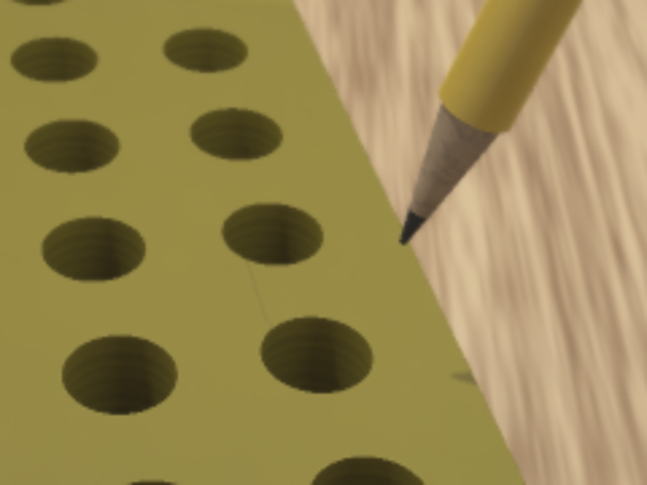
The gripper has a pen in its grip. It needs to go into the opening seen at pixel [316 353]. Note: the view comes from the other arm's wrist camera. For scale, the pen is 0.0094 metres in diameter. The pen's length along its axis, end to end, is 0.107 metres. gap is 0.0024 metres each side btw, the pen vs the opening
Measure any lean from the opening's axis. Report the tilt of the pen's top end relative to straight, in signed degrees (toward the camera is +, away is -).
-3.4°
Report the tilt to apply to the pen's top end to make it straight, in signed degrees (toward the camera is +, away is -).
+3.4°
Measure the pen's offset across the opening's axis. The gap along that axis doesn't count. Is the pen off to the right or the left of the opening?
It's off to the right.
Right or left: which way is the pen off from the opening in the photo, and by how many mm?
Right, 8.8 mm
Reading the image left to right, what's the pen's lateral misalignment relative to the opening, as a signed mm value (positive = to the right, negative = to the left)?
+8.8 mm
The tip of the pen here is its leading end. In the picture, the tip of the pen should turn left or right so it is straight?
right
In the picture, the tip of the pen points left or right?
left
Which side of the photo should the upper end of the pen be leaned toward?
The left.
